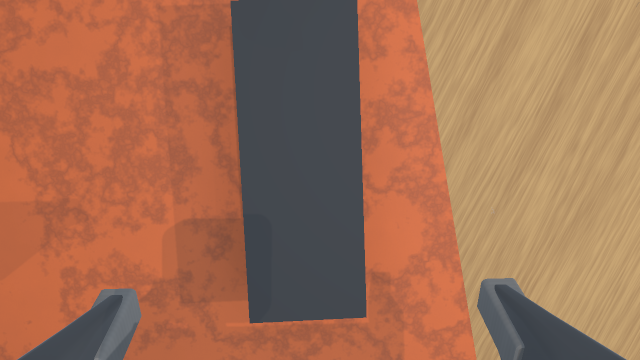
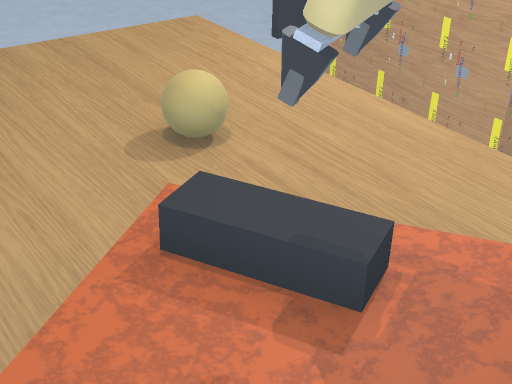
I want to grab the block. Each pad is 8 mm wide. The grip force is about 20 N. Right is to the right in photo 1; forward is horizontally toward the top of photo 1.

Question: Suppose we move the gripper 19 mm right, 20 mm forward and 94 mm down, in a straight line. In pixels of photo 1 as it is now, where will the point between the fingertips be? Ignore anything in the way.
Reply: (348, 187)

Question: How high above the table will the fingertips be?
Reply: 63 mm

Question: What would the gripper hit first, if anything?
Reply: Nothing

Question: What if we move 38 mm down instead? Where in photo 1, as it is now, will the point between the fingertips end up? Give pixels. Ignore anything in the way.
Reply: (309, 260)

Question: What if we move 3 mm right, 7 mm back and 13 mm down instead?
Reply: (319, 303)
